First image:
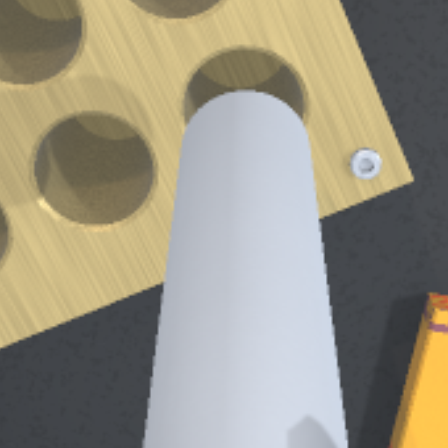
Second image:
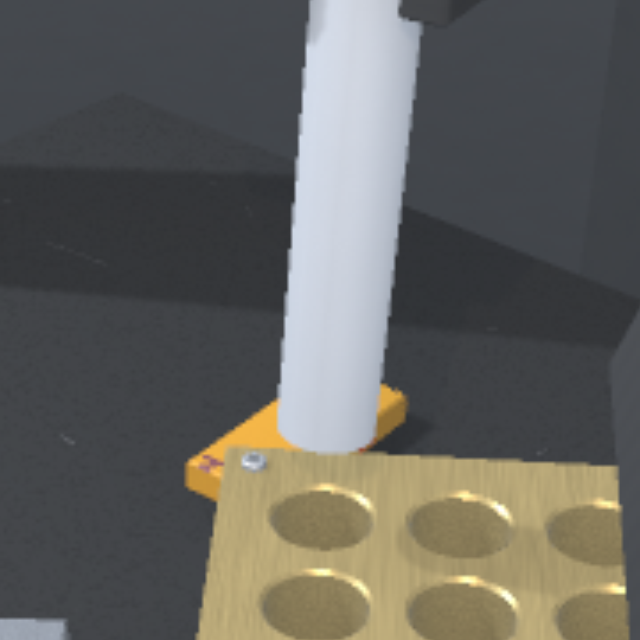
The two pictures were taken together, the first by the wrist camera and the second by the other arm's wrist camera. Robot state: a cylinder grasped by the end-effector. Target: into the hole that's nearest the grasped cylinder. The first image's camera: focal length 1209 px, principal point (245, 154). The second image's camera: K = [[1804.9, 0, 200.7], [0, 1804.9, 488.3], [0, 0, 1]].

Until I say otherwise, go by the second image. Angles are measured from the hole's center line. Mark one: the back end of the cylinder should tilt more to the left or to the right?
left

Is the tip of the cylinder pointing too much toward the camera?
Yes
